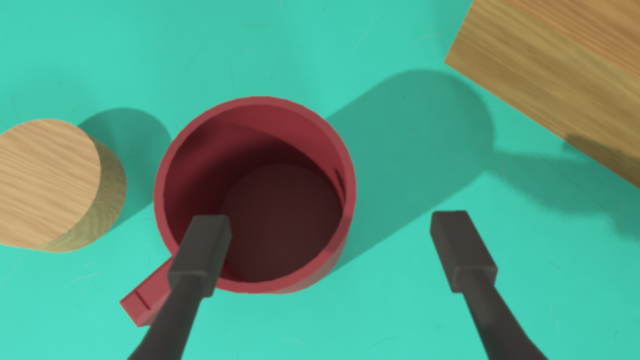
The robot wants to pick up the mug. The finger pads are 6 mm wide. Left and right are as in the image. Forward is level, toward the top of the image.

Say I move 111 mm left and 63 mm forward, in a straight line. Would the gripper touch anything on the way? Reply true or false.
false

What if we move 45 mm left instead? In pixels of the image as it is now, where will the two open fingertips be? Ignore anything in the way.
(90, 227) and (286, 223)

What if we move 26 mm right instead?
(312, 226) and (513, 222)

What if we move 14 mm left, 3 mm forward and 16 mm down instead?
(203, 225) and (379, 221)

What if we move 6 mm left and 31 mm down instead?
(234, 239) and (397, 236)
